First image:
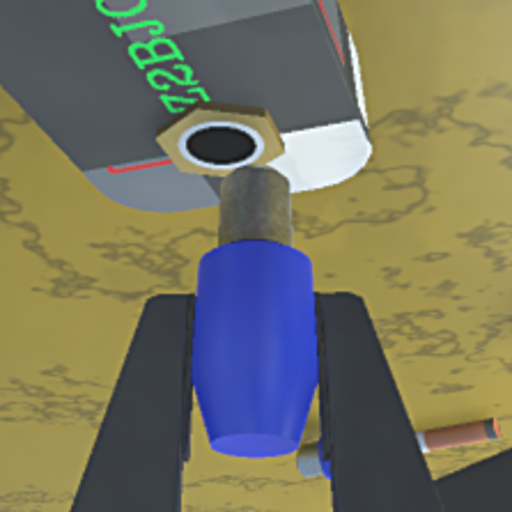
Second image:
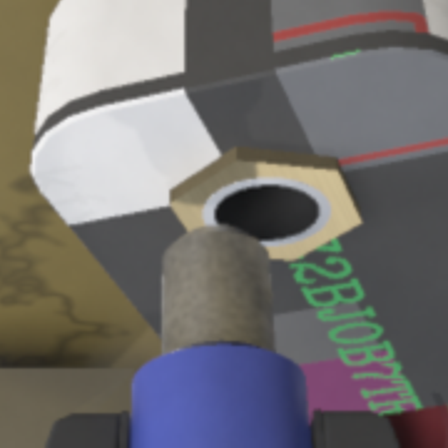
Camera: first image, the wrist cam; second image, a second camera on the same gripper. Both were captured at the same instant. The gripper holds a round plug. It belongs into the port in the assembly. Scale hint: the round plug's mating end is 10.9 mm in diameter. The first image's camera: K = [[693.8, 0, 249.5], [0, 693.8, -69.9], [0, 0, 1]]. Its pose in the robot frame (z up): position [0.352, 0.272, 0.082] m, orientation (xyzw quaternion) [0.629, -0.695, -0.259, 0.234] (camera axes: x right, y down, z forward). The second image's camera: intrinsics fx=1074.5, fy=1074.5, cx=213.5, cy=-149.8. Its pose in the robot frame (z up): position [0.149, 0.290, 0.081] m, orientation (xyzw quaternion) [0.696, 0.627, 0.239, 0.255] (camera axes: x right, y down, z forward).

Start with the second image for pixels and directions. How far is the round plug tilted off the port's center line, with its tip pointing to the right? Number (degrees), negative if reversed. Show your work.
Tip at (215, 244)
10 mm back along its center line: (218, 341)
If it were straight, that would be at (217, 341)
The difference has a component of 1.1 px to the right
At about 10.43 px/mm, that's 1.1 / 10.43 = 0.1 mm
Its rear end leans asin(0.1 / 10) = 1° that way, so its tip points to the left
Answer: -1

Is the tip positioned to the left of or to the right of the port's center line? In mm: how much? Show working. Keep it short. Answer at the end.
Tip at (215, 244), port at (266, 213)
Gap along the axis ≈ 4.4 mm
Pushed straight in, it lands at (215, 205)
Its miss has a component of 51.3 px to the left
Scale that way ≈ 9.39 px/mm
Offset = 51.3 / 9.39 = 5.5 mm
Answer: Left, 5.5 mm

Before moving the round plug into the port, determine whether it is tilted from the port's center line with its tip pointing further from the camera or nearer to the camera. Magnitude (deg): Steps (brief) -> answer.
If it were straight, the round plug would be seen about 61° from end-on
It's seen about 61° from end-on
Its rear end leans 61 - 61 = 0°
Answer: 0°

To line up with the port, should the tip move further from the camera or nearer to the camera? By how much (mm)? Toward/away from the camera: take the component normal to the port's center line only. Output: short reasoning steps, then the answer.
The second image: tip at (215, 244), port at (266, 213)
The first image: tip at (255, 176), port at (221, 145)
Let g be the gap along the axis, d the offset away from the second image's camera, and s the offset to the right in the second image
s ≈ -5.5 mm
In the second image it looks 2.8 mm out along the axis: 0.86 g + 0.51 d + 0.01 s = 2.8
In the first image it looks 4.5 mm out along the axis: 0.85 g - 0.53 d + 0.04 s = 4.5
Solving: g = 4.4 mm, d = -1.8 mm
Answer: Further, 1.8 mm
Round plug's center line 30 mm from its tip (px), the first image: (254, 399)
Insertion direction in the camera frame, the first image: [0.00, -0.65, 0.76]
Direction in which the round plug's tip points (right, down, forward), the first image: [0.01, -0.65, 0.76]
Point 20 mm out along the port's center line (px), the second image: (277, 409)
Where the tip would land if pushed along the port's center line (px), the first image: (255, 151)

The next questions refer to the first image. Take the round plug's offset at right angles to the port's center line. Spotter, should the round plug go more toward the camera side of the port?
Yes

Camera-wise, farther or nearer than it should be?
Farther
